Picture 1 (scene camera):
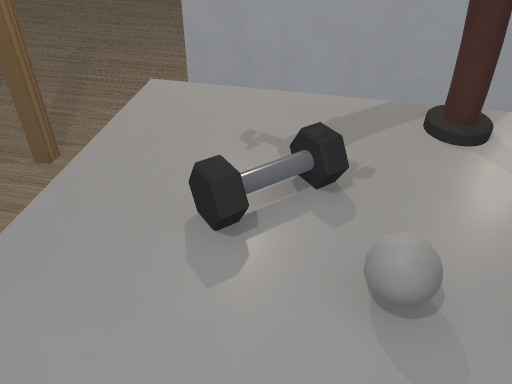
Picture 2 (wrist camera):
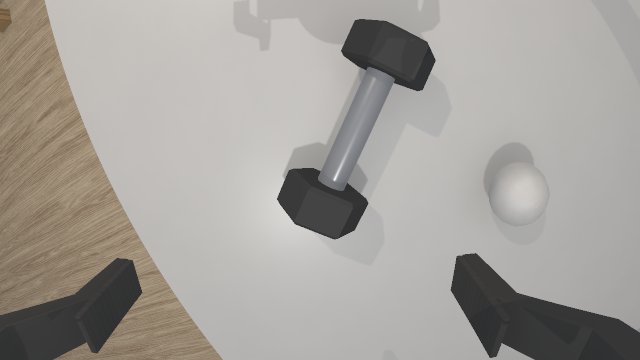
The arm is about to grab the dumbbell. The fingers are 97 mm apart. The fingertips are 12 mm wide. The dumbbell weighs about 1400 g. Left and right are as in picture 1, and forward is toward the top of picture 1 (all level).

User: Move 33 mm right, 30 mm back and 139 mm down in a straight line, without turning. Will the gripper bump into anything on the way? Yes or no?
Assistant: No
